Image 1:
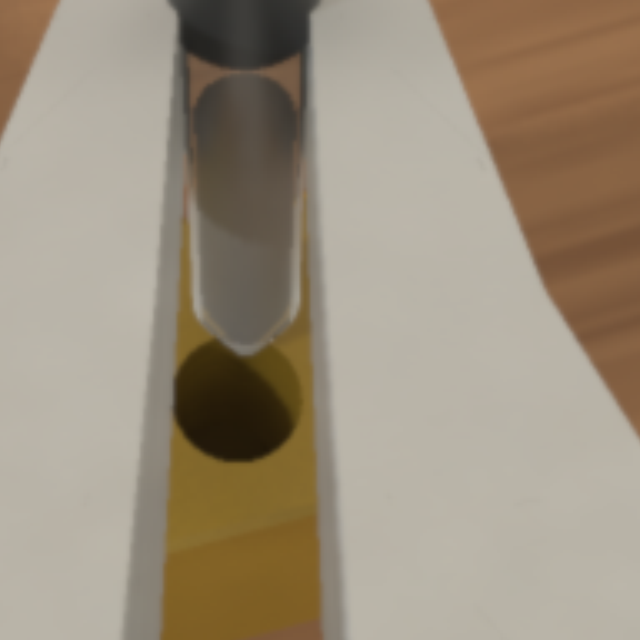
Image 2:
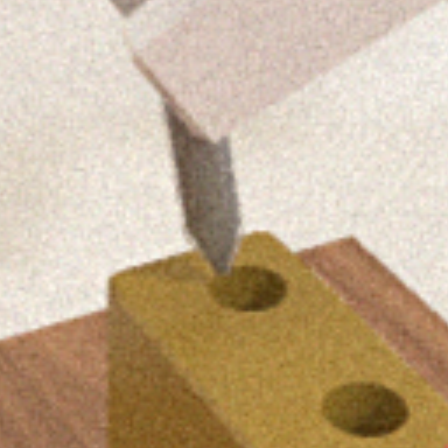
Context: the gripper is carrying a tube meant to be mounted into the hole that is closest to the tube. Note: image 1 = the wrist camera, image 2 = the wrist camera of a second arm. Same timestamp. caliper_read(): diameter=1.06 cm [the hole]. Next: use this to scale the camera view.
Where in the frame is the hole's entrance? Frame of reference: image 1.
[237, 398]
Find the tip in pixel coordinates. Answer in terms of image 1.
[246, 344]
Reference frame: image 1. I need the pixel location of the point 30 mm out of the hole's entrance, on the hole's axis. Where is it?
[263, 269]
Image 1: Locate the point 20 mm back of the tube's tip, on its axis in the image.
[245, 208]
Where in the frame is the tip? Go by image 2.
[221, 272]
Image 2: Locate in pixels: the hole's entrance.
[248, 288]
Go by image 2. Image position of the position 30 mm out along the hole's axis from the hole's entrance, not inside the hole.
[262, 78]
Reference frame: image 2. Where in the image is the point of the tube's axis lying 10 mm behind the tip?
[211, 211]
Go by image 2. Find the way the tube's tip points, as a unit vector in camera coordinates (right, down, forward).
[0.18, 0.63, 0.76]
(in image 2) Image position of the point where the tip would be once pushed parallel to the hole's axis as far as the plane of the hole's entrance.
[220, 288]
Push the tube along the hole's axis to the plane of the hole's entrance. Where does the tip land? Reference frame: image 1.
[244, 354]
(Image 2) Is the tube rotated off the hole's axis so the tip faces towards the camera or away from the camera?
away
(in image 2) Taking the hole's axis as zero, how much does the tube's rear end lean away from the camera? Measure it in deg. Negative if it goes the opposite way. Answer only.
-7
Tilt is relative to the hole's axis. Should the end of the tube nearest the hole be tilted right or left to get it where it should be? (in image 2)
left
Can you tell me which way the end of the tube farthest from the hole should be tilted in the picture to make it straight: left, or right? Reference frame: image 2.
Right
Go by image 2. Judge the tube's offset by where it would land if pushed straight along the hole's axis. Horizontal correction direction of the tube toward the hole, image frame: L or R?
R
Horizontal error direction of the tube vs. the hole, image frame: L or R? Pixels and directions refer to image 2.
L
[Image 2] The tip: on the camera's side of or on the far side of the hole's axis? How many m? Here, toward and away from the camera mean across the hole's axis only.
0.000 m
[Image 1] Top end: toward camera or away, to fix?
toward
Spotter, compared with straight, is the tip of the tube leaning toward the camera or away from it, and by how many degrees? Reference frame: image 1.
Toward the camera, 10°
